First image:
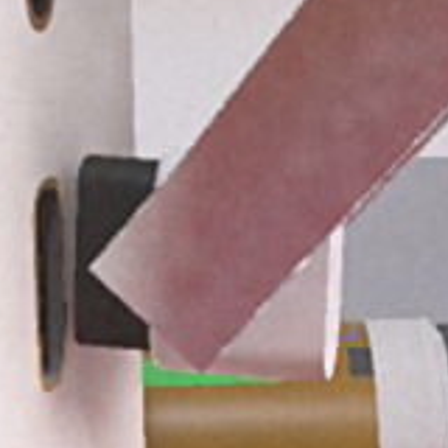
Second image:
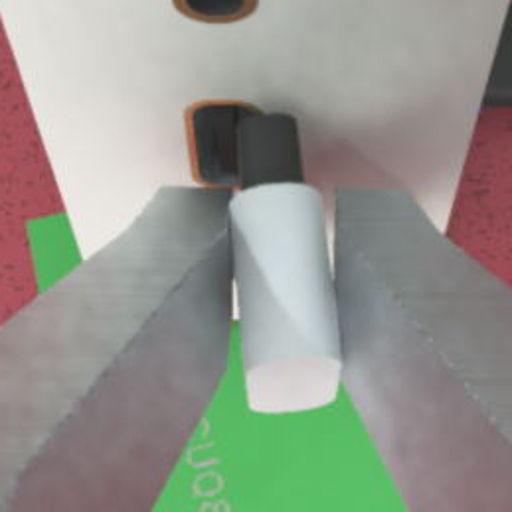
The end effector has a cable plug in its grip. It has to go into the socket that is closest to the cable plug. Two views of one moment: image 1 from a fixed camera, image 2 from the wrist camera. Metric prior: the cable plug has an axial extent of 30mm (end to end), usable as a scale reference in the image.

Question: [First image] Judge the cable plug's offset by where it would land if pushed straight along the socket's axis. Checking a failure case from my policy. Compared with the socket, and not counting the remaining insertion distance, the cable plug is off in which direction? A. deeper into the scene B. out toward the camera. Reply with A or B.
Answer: A
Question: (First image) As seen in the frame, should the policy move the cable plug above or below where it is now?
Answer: Below
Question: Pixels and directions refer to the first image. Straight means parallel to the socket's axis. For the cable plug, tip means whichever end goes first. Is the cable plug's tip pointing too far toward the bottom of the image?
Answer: No
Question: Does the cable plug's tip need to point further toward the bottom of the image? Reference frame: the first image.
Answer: Yes
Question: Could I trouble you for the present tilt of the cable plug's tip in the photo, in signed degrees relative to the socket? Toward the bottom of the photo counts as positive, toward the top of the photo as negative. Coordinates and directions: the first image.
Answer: -2°
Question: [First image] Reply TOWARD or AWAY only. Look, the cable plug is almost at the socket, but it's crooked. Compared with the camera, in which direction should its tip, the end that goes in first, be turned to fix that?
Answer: AWAY
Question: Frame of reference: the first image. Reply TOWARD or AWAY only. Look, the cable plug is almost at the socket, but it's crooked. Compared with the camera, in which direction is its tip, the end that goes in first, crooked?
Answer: TOWARD
